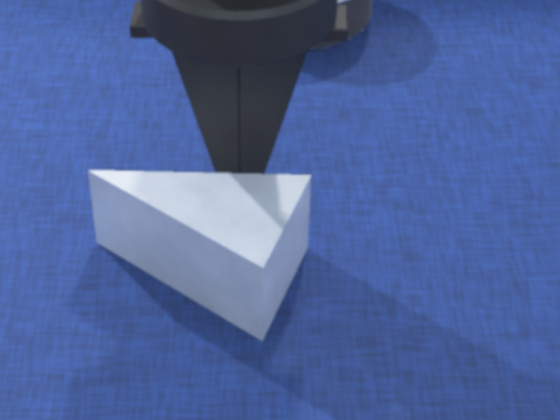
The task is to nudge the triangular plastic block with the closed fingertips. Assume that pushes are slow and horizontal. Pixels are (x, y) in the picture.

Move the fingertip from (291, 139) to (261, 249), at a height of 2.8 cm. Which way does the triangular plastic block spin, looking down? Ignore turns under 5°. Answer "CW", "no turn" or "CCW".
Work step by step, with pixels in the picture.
In the picture, it goes mostly down.
The center of mass is at (220, 239). Projected to the push's height, it's at (219, 228).
The push's line passes right of the center of mass.
Pushing down, right of the center of mass, turns it clockwise.
Answer: CW
